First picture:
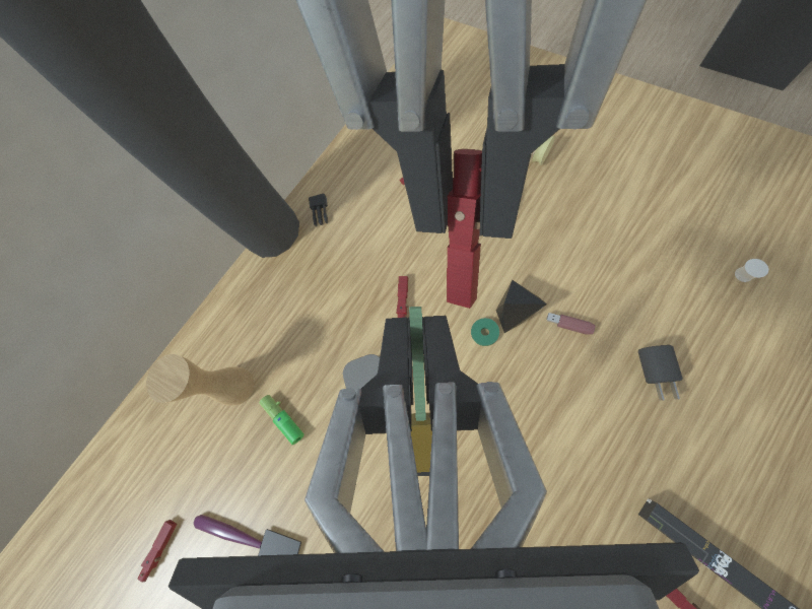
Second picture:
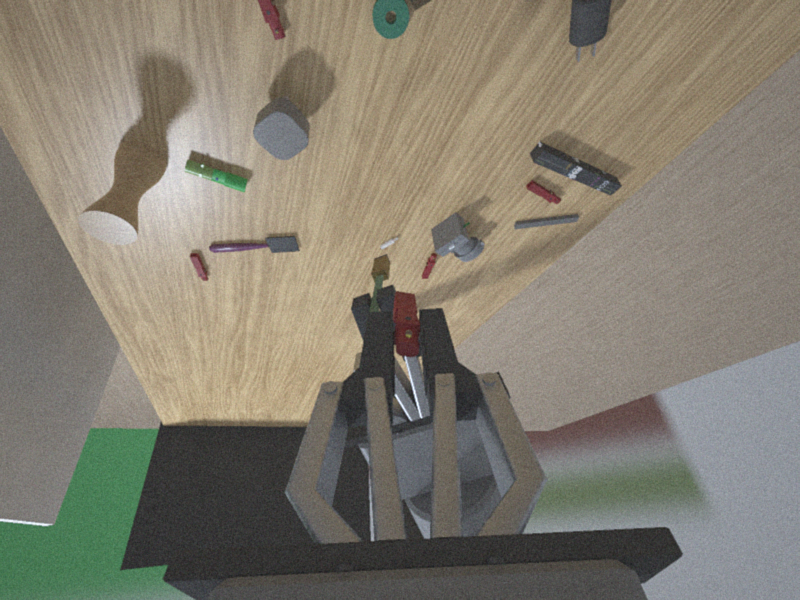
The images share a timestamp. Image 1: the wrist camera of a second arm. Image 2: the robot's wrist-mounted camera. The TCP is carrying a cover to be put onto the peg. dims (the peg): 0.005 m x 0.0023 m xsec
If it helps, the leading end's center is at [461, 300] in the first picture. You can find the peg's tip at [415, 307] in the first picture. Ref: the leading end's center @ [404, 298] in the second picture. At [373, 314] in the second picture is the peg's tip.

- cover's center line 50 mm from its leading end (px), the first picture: [467, 174]
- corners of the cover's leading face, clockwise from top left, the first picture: [453, 292], [477, 298], [470, 309], [445, 302]
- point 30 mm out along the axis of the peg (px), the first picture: [412, 239]
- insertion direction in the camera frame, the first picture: [0.05, 0.80, 0.59]
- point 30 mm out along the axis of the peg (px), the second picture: [369, 339]
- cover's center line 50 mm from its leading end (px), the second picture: [406, 341]
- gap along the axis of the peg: 0 mm
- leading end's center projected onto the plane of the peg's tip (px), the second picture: [404, 298]
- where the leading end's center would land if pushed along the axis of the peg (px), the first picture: [461, 301]
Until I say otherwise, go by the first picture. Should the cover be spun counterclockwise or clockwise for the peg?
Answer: Counterclockwise
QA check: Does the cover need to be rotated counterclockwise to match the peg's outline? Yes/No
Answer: Yes
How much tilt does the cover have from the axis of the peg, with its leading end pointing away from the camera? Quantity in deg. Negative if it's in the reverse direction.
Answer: 0
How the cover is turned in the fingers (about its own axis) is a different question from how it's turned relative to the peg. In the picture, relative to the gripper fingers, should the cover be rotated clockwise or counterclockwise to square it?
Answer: It should be rotated counterclockwise.
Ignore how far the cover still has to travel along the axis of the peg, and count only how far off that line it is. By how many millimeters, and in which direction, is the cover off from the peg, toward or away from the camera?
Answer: 4 mm away from the camera
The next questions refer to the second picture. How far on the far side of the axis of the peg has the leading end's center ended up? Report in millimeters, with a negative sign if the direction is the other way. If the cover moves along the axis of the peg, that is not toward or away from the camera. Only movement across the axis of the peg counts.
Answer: -10
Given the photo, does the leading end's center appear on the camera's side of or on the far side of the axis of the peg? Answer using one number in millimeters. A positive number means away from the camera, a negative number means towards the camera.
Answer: -10
